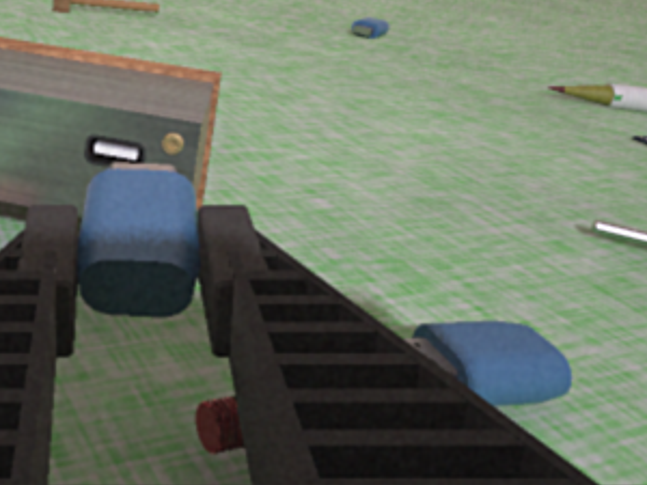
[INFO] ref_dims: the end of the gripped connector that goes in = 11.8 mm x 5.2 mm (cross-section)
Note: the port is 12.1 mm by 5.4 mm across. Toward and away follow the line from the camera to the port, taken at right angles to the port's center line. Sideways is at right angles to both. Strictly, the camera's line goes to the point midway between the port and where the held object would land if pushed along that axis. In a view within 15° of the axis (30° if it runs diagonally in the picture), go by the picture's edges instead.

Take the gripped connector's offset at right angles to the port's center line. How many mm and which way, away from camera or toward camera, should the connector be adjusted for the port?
12 mm away from the camera.
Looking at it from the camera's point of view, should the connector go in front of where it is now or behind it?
behind
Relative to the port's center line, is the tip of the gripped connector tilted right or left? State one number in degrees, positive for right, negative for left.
-11
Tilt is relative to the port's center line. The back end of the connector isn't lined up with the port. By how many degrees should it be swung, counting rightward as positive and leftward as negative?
-11°
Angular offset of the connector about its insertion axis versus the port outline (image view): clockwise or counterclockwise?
counterclockwise
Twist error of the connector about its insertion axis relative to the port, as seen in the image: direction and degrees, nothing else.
counterclockwise 5°
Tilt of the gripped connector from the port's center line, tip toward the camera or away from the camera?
toward
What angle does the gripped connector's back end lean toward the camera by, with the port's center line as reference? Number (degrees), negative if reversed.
-5
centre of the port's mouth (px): (114, 153)
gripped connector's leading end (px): (142, 175)
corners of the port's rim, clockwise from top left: (89, 137), (142, 146), (139, 170), (87, 160)
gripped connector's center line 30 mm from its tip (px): (136, 286)
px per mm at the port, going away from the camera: 4.2
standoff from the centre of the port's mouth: 32 mm
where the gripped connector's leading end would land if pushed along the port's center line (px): (166, 122)
